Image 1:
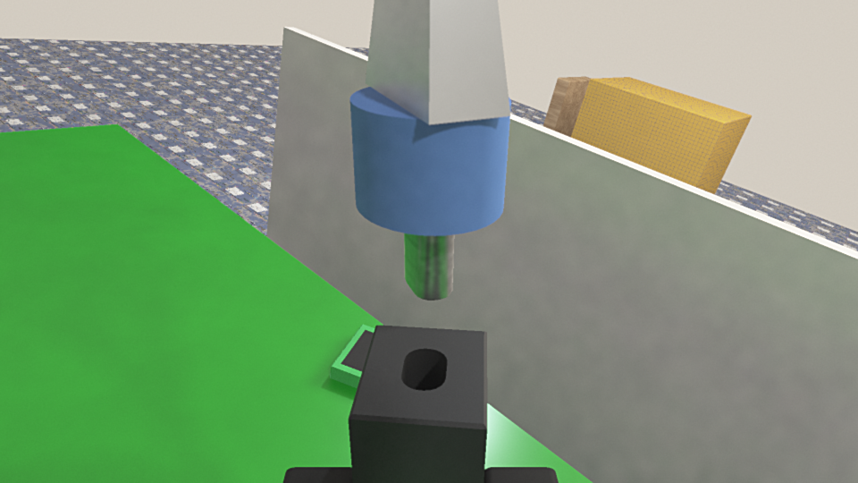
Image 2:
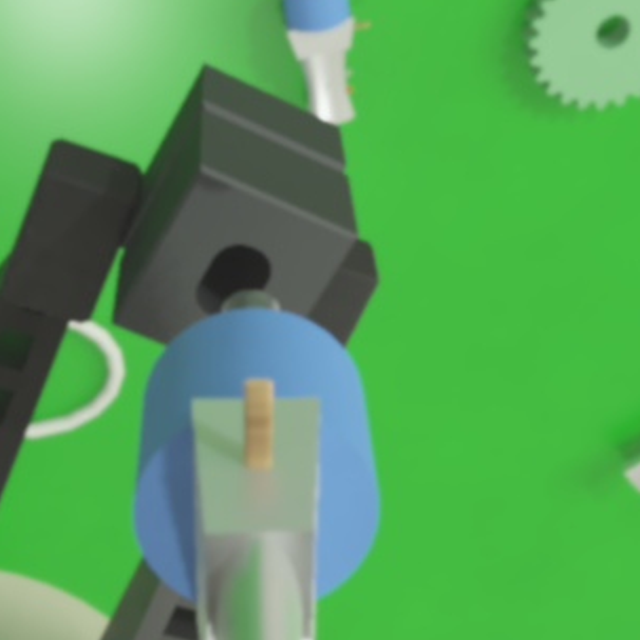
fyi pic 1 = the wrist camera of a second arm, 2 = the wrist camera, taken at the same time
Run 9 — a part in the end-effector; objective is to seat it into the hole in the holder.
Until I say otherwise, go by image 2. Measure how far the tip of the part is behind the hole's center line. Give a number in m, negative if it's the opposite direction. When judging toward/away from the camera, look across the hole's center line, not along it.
-0.0023
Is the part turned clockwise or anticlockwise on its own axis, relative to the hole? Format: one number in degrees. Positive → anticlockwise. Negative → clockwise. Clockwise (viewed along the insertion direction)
27
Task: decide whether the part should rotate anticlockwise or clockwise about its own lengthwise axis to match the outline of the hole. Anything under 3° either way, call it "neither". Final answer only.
clockwise
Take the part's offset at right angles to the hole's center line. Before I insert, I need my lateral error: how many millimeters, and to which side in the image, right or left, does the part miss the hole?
1.3 mm, right
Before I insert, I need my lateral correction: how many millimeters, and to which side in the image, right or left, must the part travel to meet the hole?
1.3 mm, left
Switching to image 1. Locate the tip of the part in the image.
(428, 285)
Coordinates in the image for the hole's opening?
(424, 368)
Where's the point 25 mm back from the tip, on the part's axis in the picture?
(429, 61)
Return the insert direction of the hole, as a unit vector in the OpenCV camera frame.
[0.00, 0.89, 0.45]
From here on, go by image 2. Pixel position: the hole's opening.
(233, 282)
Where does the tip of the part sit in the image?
(250, 326)
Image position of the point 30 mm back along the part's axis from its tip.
(259, 614)
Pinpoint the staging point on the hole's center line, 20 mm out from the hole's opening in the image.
(234, 429)
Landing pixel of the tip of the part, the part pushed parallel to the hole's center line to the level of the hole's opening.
(248, 259)
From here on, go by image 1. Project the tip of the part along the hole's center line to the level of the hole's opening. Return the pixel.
(427, 354)
